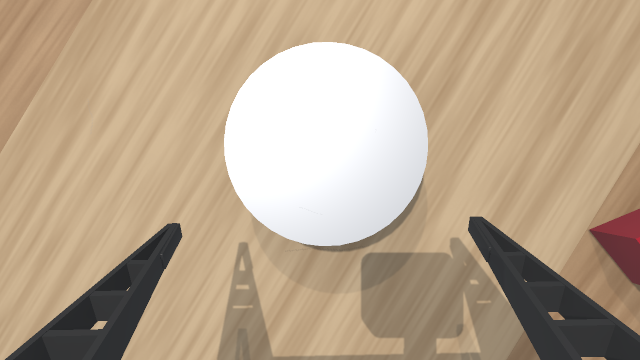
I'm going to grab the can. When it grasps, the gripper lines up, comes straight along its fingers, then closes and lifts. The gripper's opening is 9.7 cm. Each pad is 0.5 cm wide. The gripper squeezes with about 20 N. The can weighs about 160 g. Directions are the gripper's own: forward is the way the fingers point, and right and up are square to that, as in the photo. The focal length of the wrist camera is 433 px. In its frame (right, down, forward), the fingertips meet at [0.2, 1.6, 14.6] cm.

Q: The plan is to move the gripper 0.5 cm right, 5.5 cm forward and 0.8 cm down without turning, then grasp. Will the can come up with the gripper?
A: Yes.
